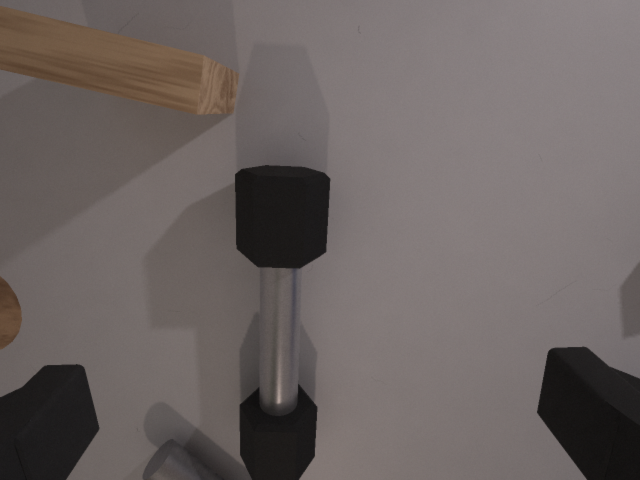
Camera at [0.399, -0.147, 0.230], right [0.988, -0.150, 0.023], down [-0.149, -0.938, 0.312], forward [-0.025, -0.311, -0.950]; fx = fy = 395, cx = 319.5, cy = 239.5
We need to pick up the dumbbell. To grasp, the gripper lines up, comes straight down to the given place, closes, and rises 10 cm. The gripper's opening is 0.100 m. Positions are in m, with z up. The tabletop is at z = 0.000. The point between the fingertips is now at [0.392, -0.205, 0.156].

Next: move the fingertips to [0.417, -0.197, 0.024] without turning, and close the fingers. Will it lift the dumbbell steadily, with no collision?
No

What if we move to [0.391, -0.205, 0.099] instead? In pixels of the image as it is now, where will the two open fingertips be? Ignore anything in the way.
[174, 288] and [452, 279]

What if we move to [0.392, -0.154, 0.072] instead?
[164, 135] and [423, 128]

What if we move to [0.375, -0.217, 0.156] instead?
[41, 450] and [469, 434]

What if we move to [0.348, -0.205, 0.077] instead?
[91, 280] and [332, 272]

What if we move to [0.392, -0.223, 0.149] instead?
[132, 435] and [523, 421]
